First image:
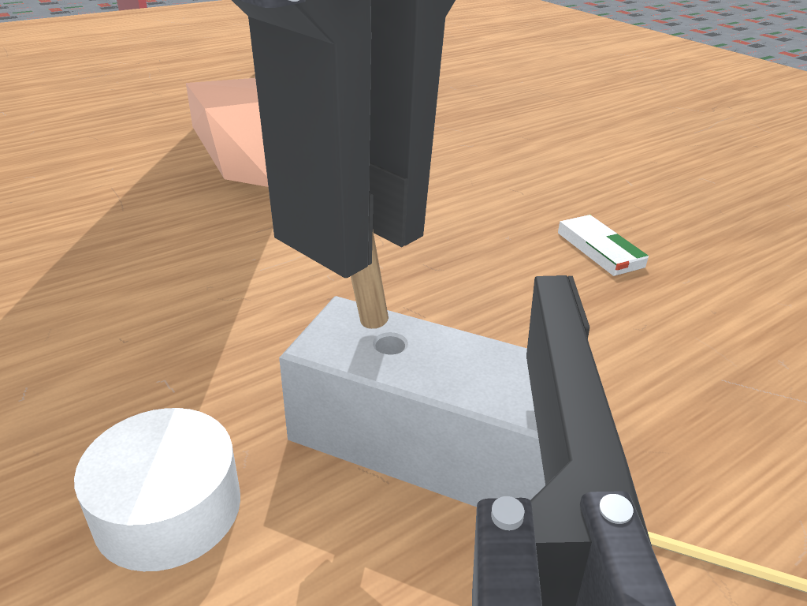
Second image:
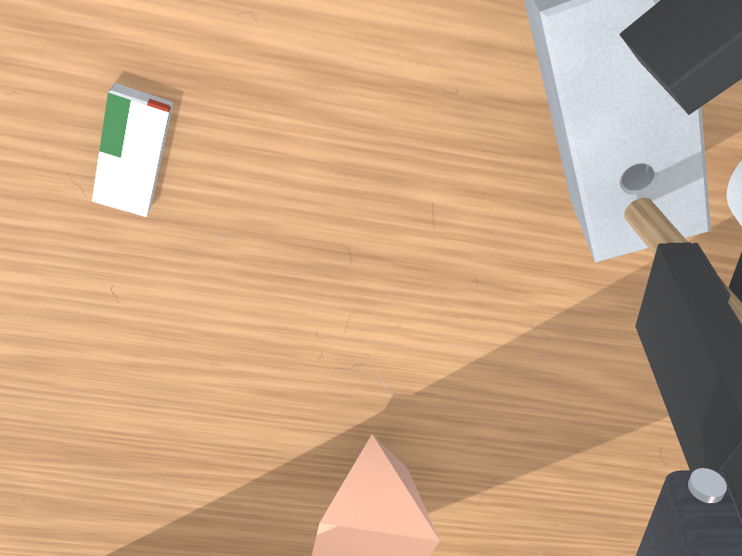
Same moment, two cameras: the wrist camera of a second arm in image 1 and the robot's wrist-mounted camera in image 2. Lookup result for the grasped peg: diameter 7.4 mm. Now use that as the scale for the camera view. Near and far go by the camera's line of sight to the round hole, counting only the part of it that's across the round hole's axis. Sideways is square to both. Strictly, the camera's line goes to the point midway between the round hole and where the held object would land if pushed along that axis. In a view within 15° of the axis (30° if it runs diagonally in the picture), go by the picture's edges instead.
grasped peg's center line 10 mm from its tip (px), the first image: (369, 292)
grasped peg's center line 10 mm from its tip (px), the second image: (657, 232)
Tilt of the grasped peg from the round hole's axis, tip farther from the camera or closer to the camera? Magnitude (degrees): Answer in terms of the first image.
7° farther
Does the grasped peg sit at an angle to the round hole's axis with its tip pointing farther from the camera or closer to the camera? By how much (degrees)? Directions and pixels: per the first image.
7° farther
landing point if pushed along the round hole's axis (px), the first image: (374, 332)
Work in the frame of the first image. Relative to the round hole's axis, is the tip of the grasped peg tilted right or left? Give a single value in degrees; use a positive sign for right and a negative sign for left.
8
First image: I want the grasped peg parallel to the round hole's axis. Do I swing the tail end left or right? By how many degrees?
8° right
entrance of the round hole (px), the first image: (390, 343)
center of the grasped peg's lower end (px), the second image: (636, 208)
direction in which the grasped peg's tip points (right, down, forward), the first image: [0.11, 0.73, 0.68]
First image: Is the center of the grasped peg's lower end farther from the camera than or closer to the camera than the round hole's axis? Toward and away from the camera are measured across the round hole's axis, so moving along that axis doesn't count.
farther
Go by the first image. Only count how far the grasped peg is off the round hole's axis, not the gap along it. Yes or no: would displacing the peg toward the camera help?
Yes
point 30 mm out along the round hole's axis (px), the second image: (681, 255)
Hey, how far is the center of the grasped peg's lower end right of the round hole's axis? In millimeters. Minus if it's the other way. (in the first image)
-4
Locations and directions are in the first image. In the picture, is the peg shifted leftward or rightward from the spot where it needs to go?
It's shifted leftward.
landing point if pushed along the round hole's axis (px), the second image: (632, 199)
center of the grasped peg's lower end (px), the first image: (374, 321)
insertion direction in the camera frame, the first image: [-0.03, 0.81, 0.58]
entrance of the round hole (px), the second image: (639, 178)
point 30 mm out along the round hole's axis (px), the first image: (392, 242)
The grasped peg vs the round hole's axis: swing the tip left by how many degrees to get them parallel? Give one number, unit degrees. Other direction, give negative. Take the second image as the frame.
-9
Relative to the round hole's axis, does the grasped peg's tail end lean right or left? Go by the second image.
right
